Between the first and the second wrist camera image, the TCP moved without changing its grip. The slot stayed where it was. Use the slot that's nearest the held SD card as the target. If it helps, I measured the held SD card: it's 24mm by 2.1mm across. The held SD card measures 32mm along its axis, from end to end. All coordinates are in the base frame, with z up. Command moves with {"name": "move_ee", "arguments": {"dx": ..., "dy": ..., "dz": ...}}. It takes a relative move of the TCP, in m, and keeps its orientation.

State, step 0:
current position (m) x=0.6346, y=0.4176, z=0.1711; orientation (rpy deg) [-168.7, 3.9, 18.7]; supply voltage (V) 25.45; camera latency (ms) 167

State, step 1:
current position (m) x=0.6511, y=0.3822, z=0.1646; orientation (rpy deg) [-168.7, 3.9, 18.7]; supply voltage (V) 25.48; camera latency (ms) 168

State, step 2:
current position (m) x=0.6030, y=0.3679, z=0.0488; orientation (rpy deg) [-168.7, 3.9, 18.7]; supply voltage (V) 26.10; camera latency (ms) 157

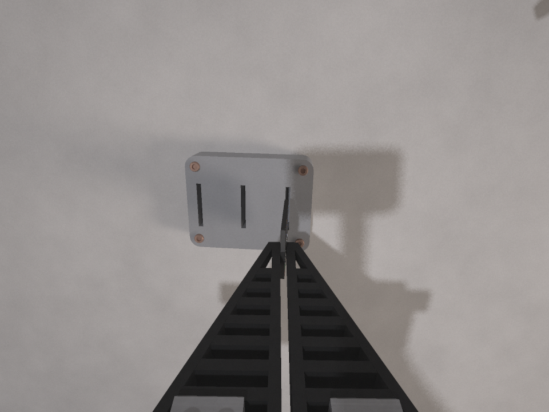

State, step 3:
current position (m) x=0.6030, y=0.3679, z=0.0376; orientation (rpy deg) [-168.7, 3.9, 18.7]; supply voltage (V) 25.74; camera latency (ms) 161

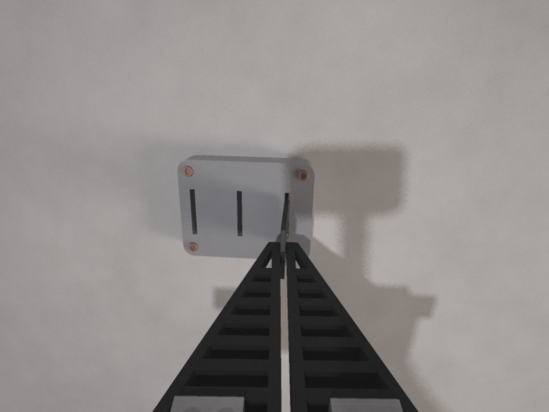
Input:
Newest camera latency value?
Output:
161 ms

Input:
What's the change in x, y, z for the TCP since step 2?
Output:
x=0.0000, y=0.0000, z=-0.0112
